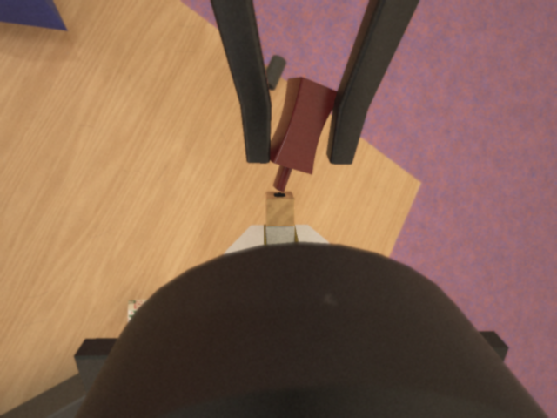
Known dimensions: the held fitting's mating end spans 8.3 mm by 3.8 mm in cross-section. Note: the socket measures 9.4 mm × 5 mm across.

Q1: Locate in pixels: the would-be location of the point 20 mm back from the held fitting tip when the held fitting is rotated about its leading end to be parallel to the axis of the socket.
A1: [278, 139]

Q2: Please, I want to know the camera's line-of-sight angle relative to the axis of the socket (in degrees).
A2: 78

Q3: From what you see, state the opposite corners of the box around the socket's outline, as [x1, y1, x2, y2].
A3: [273, 192, 285, 197]

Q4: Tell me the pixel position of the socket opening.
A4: [279, 194]

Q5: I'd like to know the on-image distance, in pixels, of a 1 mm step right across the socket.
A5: 2.4

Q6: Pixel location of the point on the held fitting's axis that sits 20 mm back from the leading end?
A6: [294, 141]

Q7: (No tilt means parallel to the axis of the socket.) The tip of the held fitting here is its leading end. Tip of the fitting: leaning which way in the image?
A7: Left

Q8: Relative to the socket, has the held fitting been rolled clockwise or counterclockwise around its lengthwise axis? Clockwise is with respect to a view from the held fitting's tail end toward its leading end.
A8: Counterclockwise

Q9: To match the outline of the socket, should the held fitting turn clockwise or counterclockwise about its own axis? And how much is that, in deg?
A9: 15° clockwise

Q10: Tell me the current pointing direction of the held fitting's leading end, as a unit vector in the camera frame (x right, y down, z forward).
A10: [-0.32, 0.92, 0.23]

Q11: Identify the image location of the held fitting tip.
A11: [278, 188]

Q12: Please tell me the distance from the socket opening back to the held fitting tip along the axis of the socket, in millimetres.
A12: 3

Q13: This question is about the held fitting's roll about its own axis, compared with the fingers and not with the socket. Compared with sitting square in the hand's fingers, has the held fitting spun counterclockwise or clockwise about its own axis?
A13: Counterclockwise
